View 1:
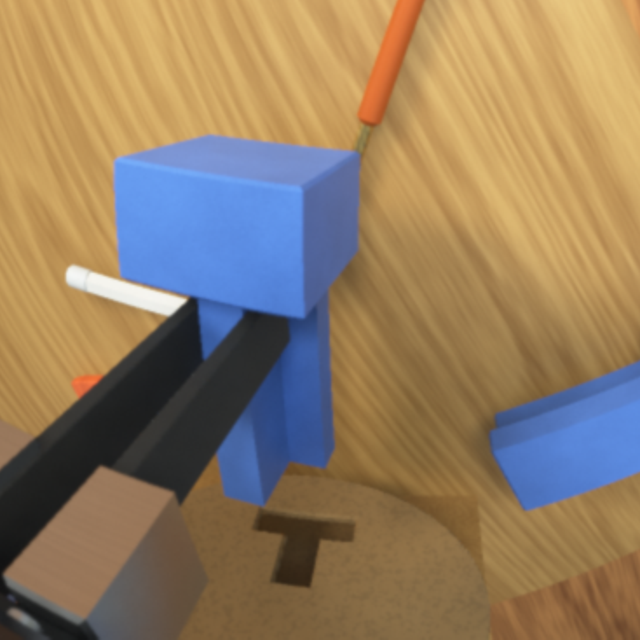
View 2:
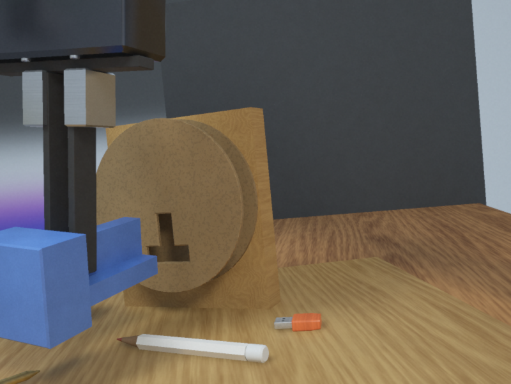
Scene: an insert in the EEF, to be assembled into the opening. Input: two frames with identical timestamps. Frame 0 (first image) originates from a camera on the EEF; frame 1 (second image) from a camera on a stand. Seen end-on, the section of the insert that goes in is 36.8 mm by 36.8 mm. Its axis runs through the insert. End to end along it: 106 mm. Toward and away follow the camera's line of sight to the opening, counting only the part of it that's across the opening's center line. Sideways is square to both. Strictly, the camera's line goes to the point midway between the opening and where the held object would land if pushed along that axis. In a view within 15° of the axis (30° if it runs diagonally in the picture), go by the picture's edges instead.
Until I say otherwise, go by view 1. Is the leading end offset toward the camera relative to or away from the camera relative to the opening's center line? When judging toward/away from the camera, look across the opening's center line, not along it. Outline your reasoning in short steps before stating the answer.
View 1: leading end at [265, 470], opening at [300, 547]
View 2: leading end at [134, 243], opening at [165, 238]
Let g be the gap along the axis, d the offset away from view 1's camera, and s the offset to the right in view 1
s ≈ -5.9 mm
In view 1 it looks 27.5 mm out along the axis: 0.64 g + 0.77 d + 0.01 s = 27.5
In view 2 it looks -2.3 mm across the axis (down is positive): 0.99 d + 0.13 s = -2.3
Solving: g = 44.9 mm, d = -1.5 mm
Answer: Toward
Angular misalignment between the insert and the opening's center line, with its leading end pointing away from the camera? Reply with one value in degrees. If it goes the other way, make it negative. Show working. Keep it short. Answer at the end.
Leading end at [265, 470]
50 mm back along its center line: [251, 342]
If it were straight, that would be at [243, 346]
The difference has a component of 4.6 px away from the camera
At about 1.76 px/mm, that's 4.6 / 1.76 = 2.6 mm
Its back end leans asin(2.6 / 50) = 3° that way, so its leading end points toward the camera
Answer: -3
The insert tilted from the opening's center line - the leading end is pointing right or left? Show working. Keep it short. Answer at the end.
Leading end at [265, 470]
50 mm back along its center line: [251, 342]
If it were straight, that would be at [243, 346]
The difference has a component of 8.5 px right
At about 3.4 px/mm, that's 8.5 / 3.4 = 2.5 mm
Its back end leans asin(2.5 / 50) = 3° that way, so its leading end points left
Answer: Left
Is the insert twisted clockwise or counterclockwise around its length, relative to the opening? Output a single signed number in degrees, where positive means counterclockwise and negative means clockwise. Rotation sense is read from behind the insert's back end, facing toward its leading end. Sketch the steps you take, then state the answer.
Across its leading end, its midline runs from [216, 457] to [317, 481]
Matched to the opening, that would run from [214, 460] to [318, 477]
So it's rolled about 7° clockwise
Answer: -7
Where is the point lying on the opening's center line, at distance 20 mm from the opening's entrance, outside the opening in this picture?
[292, 514]
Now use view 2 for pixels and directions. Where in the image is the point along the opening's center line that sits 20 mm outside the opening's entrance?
[150, 242]
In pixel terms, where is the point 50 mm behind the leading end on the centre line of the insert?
[83, 263]
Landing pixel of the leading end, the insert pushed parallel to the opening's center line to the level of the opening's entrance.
[170, 233]
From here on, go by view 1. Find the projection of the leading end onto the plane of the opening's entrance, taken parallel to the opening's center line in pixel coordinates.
[284, 551]
